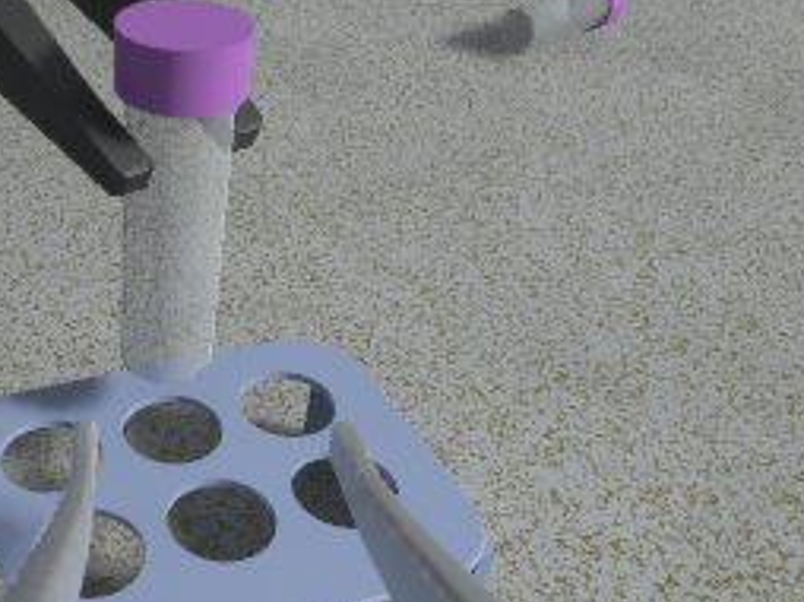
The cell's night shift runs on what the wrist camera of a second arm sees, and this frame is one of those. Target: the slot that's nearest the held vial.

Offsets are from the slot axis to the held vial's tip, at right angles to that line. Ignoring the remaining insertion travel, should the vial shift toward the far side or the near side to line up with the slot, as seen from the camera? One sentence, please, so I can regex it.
It should shift toward the near side.
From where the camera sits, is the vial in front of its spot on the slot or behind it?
behind
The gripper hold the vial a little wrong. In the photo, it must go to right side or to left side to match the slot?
Right side
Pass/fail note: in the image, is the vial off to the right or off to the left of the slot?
Off to the left
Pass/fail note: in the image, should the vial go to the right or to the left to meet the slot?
To the right
